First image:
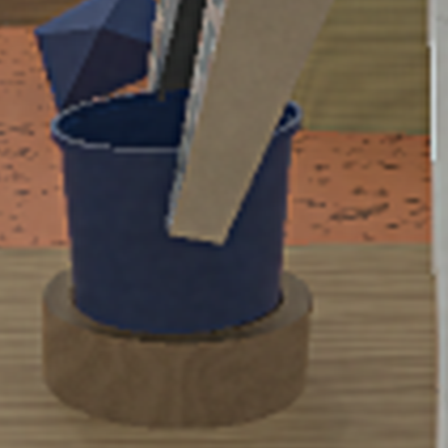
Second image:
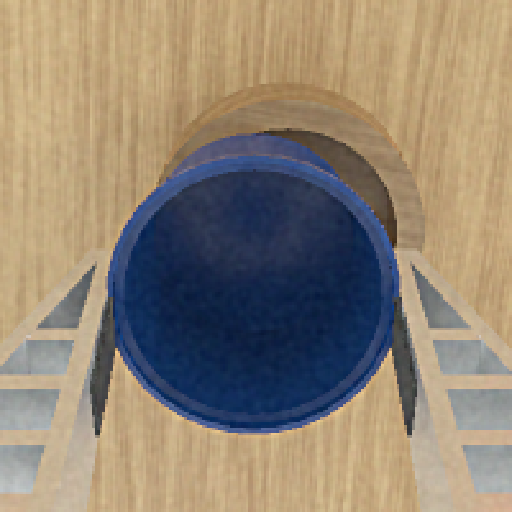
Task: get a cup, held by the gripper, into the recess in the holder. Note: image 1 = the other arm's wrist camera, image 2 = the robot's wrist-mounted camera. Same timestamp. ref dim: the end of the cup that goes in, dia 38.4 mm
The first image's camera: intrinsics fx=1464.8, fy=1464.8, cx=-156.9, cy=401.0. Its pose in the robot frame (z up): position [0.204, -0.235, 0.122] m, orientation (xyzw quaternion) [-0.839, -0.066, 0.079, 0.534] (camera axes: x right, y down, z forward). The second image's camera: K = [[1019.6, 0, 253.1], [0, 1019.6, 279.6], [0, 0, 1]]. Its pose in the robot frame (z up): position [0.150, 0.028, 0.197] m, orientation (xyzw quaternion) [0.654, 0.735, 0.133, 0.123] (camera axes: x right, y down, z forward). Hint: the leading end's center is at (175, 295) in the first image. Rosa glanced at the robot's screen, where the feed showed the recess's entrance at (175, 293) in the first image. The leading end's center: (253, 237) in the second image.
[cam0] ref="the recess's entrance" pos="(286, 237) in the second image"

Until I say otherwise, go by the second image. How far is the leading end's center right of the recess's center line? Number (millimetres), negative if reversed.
-6.0
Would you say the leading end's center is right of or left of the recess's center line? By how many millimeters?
left, 6.0 mm
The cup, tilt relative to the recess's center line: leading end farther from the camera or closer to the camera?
farther
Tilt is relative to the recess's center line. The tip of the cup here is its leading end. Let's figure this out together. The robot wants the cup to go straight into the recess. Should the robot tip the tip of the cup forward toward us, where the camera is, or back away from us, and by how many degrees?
Forward toward us, 2 degrees.
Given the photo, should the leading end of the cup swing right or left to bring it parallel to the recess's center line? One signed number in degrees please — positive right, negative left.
0
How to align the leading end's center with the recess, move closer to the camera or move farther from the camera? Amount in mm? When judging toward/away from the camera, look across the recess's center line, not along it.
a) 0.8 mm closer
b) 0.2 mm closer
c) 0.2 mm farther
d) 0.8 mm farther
d
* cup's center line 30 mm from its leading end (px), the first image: (174, 142)
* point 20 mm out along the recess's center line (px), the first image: (178, 194)
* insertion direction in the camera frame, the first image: [0.06, 0.91, 0.42]
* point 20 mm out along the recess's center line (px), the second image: (289, 275)
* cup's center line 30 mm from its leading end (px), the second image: (253, 291)
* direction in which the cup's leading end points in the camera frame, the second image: [0.00, -0.32, 0.95]
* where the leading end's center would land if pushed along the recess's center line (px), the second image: (253, 234)
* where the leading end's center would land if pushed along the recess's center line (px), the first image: (175, 304)
